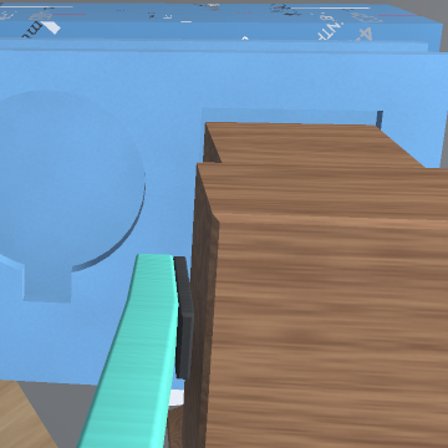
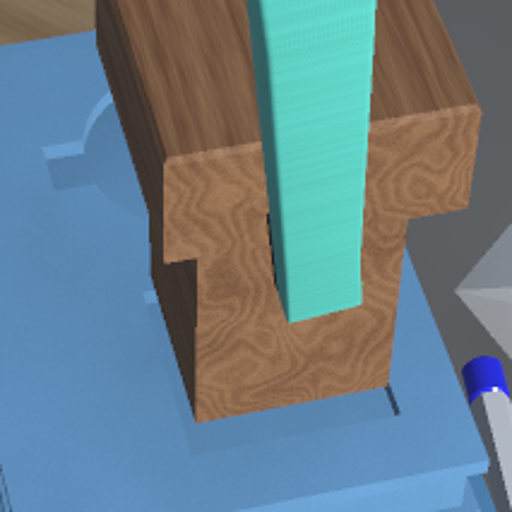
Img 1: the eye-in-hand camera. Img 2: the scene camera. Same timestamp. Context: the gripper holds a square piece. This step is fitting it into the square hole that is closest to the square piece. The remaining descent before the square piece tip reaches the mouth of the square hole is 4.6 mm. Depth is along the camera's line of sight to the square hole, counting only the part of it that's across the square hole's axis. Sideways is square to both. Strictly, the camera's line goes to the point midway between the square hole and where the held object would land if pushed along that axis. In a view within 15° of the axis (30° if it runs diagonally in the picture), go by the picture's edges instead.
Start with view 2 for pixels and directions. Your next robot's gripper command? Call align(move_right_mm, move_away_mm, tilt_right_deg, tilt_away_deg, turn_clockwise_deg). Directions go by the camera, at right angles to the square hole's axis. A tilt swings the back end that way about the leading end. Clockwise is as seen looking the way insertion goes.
align(0.7, -1.4, 0, 0, 0)
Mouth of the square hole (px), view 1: (284, 192)
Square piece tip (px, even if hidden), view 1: (281, 199)
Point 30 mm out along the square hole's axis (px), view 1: (310, 236)
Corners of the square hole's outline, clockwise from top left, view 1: (201, 107), (383, 110), (363, 273), (193, 267)
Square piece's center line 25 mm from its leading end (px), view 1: (302, 236)
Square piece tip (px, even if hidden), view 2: (266, 332)
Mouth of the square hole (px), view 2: (269, 352)
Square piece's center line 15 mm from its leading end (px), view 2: (268, 286)
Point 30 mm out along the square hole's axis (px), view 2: (273, 258)
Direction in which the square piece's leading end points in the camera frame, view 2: [-0.01, 0.61, 0.80]
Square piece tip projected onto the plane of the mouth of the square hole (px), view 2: (266, 346)
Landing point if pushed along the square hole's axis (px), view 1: (277, 193)
